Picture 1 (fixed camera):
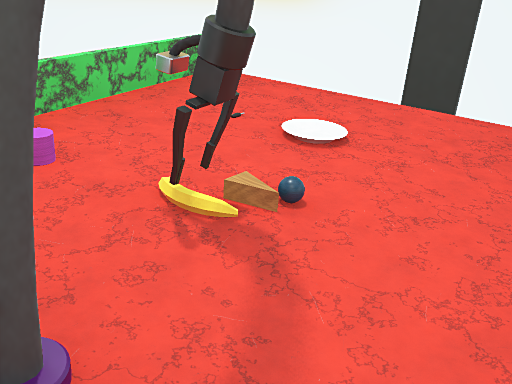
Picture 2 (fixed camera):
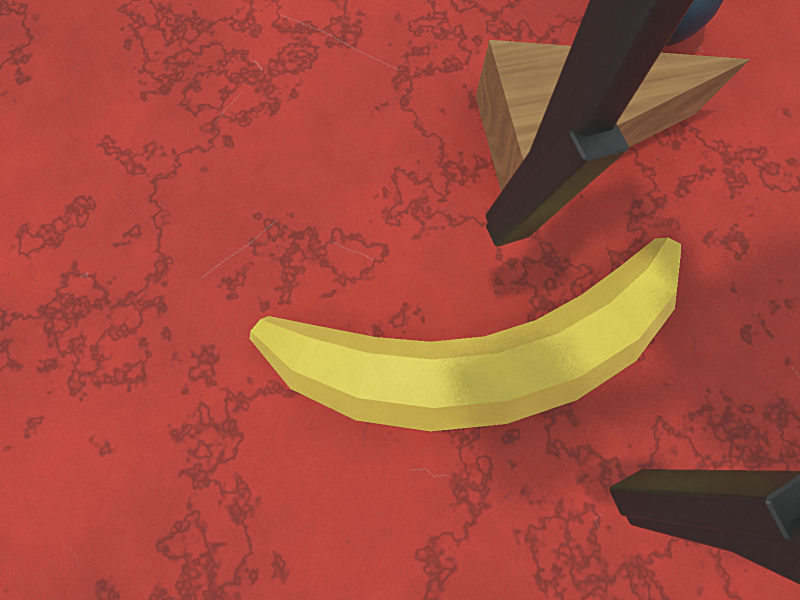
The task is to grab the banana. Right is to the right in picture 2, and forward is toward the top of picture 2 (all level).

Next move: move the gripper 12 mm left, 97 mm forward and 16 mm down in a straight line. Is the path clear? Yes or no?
Yes
